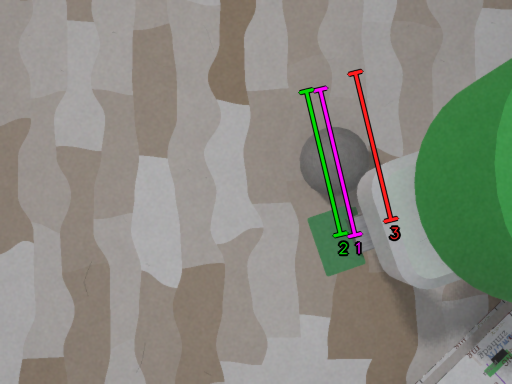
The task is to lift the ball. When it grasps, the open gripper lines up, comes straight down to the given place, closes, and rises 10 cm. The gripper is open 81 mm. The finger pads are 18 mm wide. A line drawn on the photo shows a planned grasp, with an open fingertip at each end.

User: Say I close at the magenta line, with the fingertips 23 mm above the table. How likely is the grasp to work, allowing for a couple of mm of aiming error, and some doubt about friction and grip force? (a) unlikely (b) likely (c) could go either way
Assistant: b
